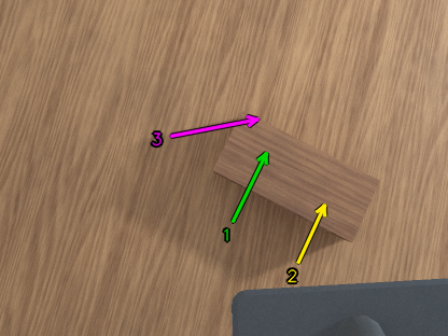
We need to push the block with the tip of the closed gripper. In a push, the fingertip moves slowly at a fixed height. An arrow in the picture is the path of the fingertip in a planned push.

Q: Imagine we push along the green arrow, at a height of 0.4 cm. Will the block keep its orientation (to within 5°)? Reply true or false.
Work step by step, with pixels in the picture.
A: The push goes from (233, 221) to (266, 153).
In the picture, it goes mostly up.
The center of mass is at (293, 176).
The push's line passes left of the center of mass.
Pushing up, left of the center of mass, turns it clockwise.
Answer: false
